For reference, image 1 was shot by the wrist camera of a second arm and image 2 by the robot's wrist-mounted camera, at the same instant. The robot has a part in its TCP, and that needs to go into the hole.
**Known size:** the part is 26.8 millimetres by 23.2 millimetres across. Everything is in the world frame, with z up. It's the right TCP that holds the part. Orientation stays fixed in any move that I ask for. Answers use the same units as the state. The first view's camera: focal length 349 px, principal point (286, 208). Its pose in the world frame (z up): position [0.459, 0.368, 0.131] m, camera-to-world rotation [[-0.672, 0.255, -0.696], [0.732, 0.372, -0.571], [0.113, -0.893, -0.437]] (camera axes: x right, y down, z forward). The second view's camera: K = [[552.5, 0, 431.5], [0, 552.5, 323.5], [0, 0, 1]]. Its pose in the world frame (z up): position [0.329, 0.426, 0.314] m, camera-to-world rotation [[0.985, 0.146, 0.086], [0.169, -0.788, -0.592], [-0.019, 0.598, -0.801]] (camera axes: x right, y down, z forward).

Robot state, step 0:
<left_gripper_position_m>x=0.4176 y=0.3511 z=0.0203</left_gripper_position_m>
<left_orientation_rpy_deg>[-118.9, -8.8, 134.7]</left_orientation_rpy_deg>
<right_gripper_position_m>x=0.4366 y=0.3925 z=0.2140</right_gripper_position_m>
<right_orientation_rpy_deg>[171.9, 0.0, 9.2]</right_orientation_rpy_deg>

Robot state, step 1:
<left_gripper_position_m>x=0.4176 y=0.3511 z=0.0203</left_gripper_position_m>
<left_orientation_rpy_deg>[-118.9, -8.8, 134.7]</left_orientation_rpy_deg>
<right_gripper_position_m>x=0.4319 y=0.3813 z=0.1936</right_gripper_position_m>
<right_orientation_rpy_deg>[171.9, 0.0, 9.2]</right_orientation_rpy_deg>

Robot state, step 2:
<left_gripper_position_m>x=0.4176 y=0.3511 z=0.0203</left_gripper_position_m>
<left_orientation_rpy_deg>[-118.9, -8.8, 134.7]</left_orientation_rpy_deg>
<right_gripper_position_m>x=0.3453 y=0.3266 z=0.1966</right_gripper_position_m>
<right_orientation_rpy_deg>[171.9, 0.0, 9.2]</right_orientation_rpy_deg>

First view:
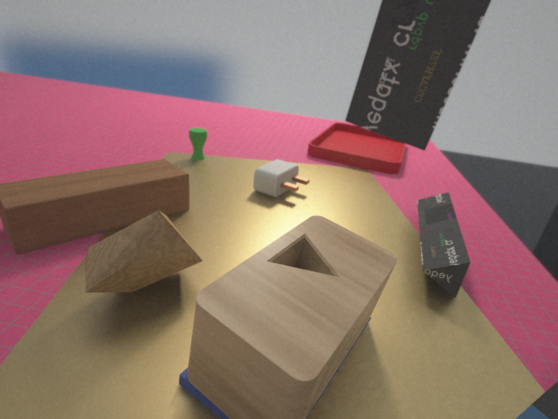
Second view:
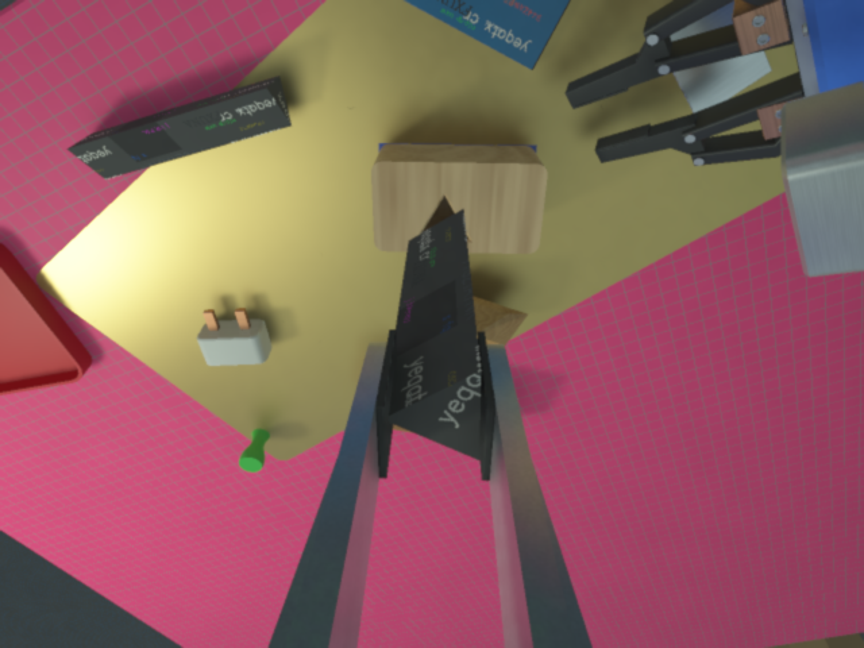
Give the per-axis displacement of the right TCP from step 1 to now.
x=-0.0866 y=-0.0547 z=0.0030
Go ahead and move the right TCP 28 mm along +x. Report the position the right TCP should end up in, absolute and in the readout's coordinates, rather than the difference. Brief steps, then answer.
Now at x=0.3453 y=0.3266 z=0.1966
Move by x=0.0280 y=0.0000 z=0.0000
x: 0.3453 + 0.0280 = 0.3733
y: 0.3266 + 0.0000 = 0.3266
z: 0.1966 + 0.0000 = 0.1966
Final answer: x=0.3733 y=0.3266 z=0.1966
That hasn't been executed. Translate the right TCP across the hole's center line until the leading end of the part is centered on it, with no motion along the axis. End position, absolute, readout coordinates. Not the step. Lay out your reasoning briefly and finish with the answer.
Now at x=0.3453 y=0.3266 z=0.1966
Move by x=0.0025 y=-0.0158 z=0.0020
x: 0.3453 + 0.0025 = 0.3478
y: 0.3266 - 0.0158 = 0.3108
z: 0.1966 + 0.0020 = 0.1986
Final answer: x=0.3478 y=0.3108 z=0.1986
